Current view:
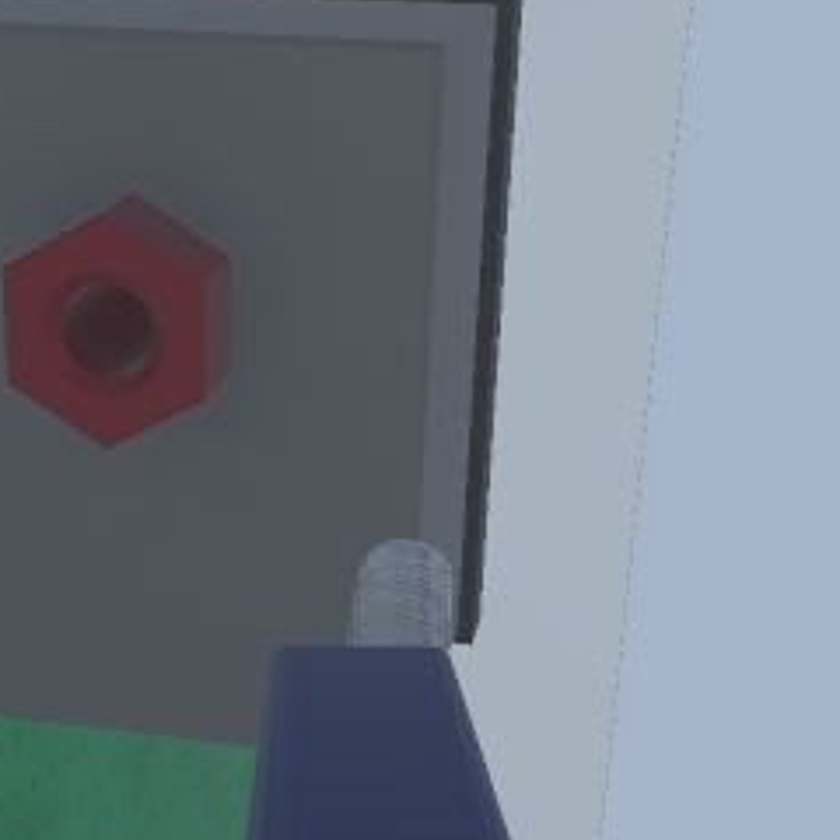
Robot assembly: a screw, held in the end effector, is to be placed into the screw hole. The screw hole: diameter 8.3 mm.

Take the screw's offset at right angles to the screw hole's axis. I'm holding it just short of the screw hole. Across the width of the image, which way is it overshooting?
To the right.
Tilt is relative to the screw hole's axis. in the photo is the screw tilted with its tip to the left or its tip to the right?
left
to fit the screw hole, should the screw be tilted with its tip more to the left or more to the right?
right
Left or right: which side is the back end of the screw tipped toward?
Right
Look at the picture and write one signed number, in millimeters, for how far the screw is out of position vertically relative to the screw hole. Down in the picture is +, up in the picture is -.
+16 mm
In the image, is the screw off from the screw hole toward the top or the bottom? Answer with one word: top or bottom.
bottom
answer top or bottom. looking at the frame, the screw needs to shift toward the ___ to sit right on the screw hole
top
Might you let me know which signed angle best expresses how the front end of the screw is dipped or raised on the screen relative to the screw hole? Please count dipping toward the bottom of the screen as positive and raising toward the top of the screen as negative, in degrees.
-5°
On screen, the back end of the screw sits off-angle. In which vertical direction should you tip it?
Up
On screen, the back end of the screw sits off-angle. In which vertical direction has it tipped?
Down
